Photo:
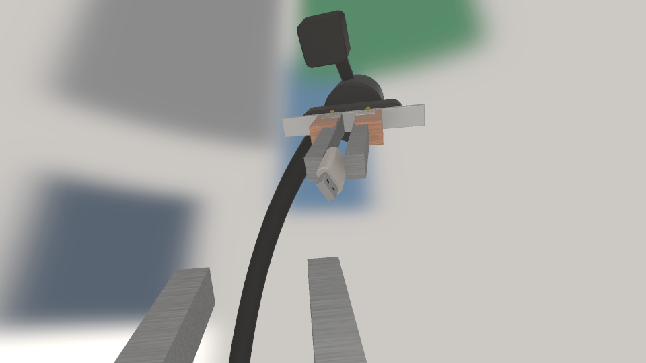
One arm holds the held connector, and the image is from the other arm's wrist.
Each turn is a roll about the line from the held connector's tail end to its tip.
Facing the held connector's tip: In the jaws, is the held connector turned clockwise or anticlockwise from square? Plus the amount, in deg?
anticlockwise, 27°

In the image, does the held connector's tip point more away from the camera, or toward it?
toward

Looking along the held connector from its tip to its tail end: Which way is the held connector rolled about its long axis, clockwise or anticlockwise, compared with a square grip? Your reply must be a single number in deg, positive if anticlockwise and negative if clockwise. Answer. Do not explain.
27

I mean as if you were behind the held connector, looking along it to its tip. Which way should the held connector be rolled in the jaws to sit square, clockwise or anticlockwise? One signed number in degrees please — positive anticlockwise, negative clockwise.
27

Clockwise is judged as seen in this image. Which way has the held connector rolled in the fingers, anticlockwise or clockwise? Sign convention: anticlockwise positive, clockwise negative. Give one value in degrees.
27
